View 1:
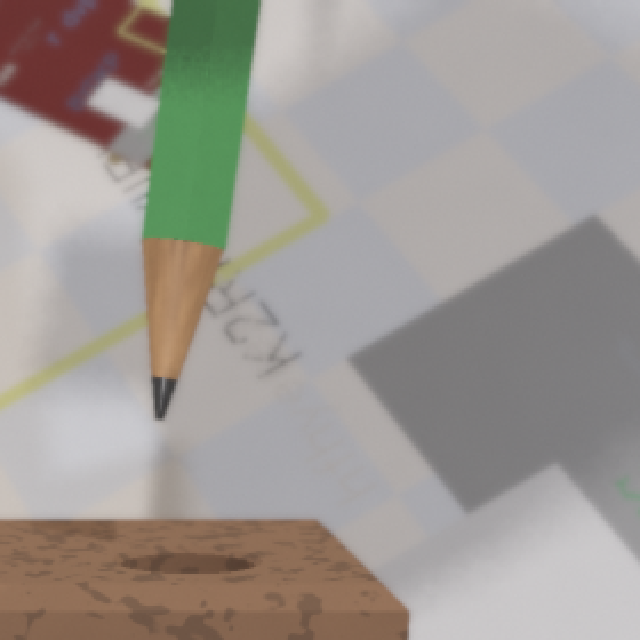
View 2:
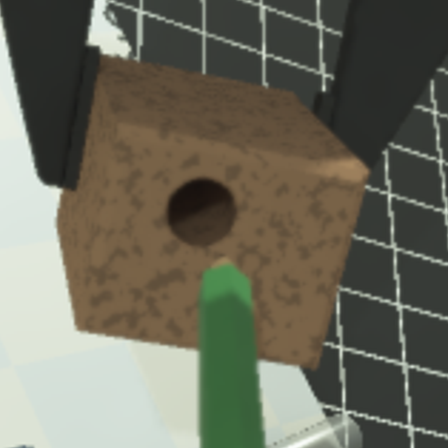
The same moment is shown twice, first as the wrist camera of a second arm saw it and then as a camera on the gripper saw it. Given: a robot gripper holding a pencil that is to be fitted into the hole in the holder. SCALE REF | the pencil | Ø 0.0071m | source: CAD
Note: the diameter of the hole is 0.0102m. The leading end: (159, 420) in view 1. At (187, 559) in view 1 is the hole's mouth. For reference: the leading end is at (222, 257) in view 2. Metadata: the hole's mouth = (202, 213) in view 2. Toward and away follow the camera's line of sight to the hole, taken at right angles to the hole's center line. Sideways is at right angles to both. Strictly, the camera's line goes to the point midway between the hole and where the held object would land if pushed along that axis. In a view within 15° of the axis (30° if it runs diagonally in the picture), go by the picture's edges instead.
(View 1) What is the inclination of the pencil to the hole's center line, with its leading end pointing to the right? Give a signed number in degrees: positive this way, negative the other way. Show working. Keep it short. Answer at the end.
Leading end at (159, 420)
20 mm back along its center line: (197, 138)
If it were straight, that would be at (161, 133)
The difference has a component of 36.4 px to the right
At about 14.05 px/mm, that's 36.4 / 14.05 = 2.6 mm
Its tail end leans asin(2.6 / 20) = 7° that way, so its leading end points to the left
=> -7
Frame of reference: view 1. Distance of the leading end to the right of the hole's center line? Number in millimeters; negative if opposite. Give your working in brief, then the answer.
Leading end at (159, 420), hole at (187, 559)
Gap along the axis ≈ 10.0 mm
Pushed straight in, it lands at (158, 552)
Its miss has a component of 29.5 px to the left
Scale that way ≈ 13.12 px/mm
Offset = 29.5 / 13.12 = 2.2 mm
=> -2.2
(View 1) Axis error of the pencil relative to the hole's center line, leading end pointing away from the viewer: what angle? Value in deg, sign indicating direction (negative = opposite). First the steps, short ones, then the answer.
If it were straight, the pencil would be seen about 86° from end-on
It's seen about 89° from end-on
Its tail end leans 89 - 86 = 3° away from the viewer, so its leading end points toward the viewer
=> -3
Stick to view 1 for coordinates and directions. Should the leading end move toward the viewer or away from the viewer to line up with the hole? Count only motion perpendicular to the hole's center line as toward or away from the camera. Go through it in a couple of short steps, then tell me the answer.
View 1: leading end at (159, 420), hole at (187, 559)
View 2: leading end at (222, 257), hole at (202, 213)
Let g be the gap along the axis, d the offset away from view 1's camera, and s the offset to the right in view 1
s ≈ -2.3 mm
In view 1 it looks 10.4 mm out along the axis: 0.98 g + 0.18 d = 10.4
In view 2 it looks -0.3 mm across the axis (right is positive): -0.66 d - 0.75 s = -0.3
Solving: g = 10.0 mm, d = 3.1 mm
=> toward
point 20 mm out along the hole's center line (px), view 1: (191, 279)
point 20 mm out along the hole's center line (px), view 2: (223, 255)
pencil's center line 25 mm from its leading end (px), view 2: (225, 321)
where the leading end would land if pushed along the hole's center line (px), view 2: (211, 236)
